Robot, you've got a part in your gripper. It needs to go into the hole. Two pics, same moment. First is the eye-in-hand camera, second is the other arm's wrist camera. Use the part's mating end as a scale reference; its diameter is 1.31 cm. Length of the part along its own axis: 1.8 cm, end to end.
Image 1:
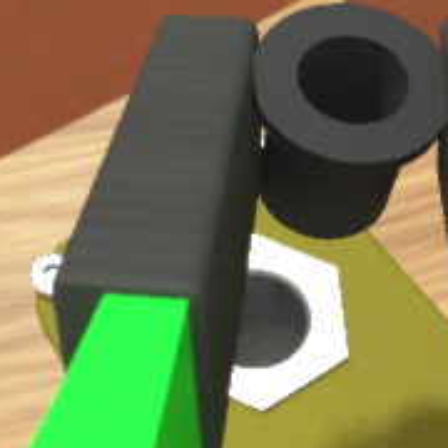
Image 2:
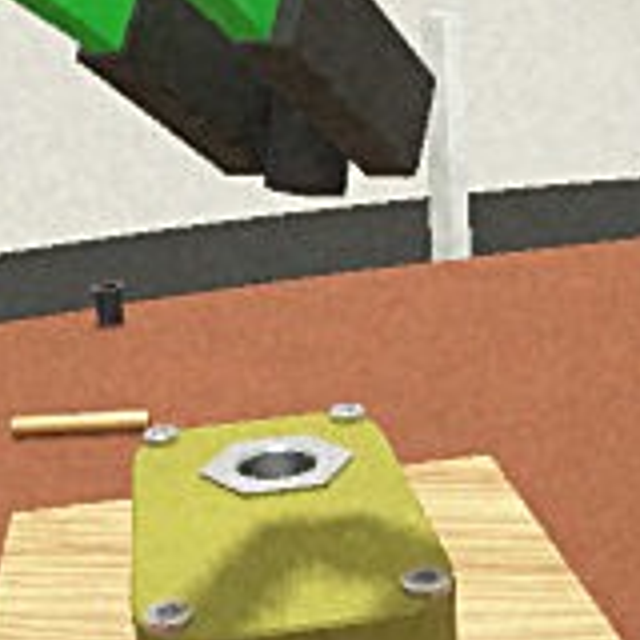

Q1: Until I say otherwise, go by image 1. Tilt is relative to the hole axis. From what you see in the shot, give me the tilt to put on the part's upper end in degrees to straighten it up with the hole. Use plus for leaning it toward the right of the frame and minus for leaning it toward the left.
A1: -10°
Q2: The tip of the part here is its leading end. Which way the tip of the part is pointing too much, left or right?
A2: It points too much to the left.
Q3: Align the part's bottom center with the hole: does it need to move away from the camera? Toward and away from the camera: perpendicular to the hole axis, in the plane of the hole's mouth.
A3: Yes
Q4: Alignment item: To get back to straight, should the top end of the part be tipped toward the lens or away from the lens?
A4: The top end should be tipped 5° toward the lens.
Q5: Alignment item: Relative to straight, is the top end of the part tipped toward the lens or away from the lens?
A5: The top end is tipped 5° away from the lens.
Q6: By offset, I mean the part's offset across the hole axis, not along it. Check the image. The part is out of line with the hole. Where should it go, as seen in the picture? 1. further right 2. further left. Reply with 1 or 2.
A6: 2
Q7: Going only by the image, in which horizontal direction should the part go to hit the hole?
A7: Leftward
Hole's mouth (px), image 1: (254, 318)
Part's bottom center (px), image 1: (323, 183)
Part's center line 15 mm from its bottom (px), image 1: (347, 99)
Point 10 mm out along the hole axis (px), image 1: (248, 295)
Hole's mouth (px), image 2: (276, 462)
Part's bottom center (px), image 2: (304, 190)
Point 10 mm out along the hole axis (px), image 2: (271, 408)
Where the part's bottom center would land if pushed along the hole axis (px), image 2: (326, 470)
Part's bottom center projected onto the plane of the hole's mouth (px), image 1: (330, 323)
